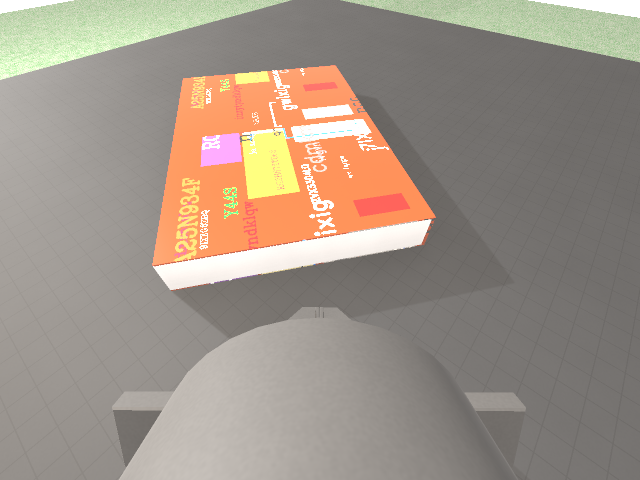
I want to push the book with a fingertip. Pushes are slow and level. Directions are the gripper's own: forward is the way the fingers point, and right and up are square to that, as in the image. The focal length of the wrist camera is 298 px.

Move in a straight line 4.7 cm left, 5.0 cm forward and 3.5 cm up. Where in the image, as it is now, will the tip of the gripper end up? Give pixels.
(239, 216)

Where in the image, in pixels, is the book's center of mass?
(278, 144)

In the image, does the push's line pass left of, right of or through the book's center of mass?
Left of it

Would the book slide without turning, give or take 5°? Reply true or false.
false

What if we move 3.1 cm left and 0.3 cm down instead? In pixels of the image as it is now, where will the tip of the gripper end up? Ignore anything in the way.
(251, 319)

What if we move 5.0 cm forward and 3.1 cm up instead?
(319, 224)

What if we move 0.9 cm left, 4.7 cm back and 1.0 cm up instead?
(289, 363)
